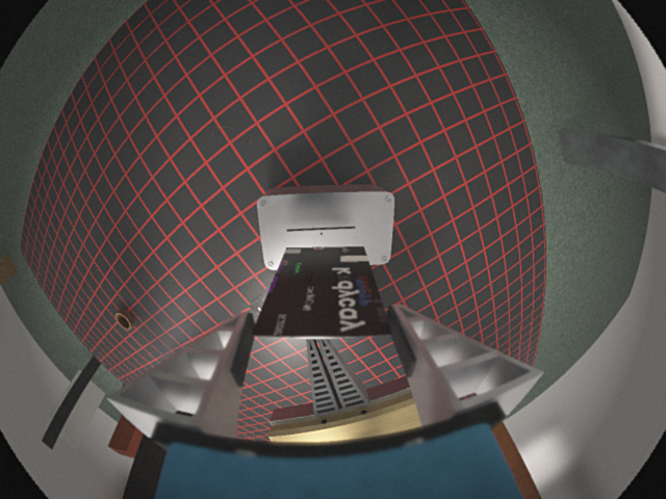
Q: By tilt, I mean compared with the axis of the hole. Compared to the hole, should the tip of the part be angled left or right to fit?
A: Left.
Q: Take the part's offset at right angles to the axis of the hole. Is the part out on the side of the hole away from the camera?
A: Yes
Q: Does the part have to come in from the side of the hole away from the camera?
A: Yes
